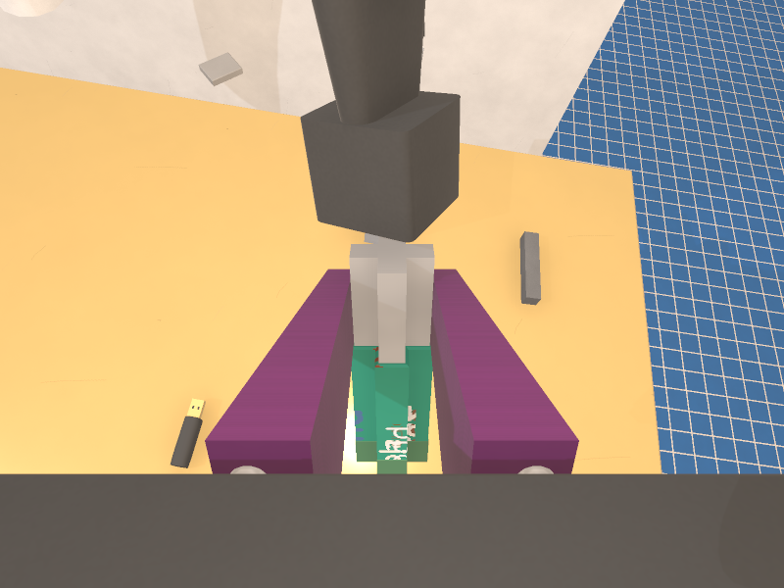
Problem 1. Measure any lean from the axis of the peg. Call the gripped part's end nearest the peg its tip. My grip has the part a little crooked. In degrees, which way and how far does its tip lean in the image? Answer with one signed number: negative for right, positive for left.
-4°

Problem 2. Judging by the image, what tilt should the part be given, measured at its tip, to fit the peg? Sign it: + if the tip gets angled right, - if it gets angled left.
-4°

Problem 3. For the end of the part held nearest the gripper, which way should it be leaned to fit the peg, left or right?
right

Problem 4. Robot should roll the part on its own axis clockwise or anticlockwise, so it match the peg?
anticlockwise

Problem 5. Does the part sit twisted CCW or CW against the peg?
It sits twisted 30° CW.

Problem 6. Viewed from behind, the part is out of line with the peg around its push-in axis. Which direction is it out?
Clockwise

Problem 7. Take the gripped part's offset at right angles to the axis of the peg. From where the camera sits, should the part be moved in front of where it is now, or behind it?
in front

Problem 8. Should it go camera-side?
Yes.

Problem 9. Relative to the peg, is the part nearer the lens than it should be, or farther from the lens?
Farther
